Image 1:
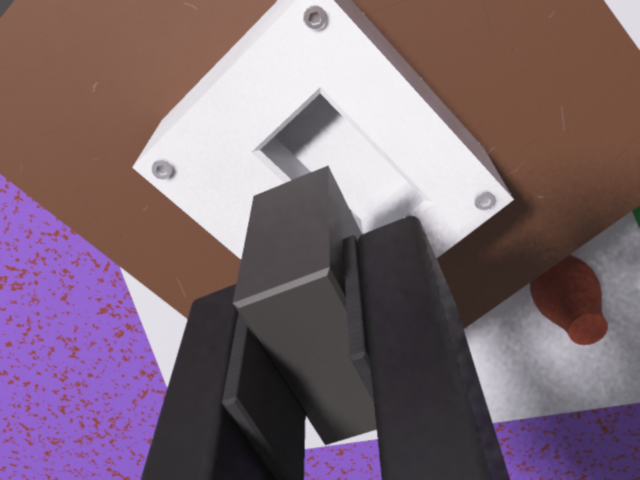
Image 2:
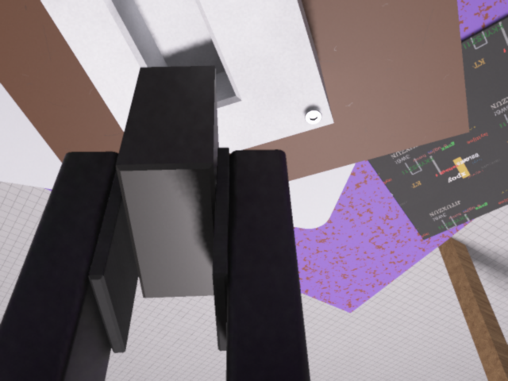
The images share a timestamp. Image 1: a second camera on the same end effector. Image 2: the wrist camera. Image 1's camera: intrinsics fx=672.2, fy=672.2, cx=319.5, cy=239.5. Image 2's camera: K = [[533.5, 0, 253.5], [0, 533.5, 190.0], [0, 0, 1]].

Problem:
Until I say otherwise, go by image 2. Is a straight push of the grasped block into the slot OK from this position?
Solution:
Not yet. Swing the grasped block's tail end 2.5 degrees away from the viewer, pivoting on its leading end. Roll it 19.4 degrees anticlockwise, as seen from its tail end. Shift the grasped block 5 mm to the left. Then push it straight in.

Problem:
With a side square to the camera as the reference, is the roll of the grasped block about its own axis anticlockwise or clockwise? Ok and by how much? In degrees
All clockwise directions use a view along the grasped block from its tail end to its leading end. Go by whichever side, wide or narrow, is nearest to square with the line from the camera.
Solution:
9.1 degrees anticlockwise
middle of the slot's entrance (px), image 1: (344, 177)
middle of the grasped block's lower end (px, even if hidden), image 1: (326, 246)
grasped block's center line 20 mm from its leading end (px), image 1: (326, 304)
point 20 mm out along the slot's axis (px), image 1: (346, 213)
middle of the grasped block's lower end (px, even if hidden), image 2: (184, 131)
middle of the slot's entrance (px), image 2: (177, 53)
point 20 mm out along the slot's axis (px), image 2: (171, 90)
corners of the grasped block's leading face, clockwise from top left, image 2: (144, 68), (211, 67), (218, 183), (161, 185)
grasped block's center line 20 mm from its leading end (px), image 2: (179, 183)
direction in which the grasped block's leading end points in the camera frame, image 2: [-0.05, -0.64, 0.77]
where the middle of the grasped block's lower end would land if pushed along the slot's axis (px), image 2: (193, 59)
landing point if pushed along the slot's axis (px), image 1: (325, 178)
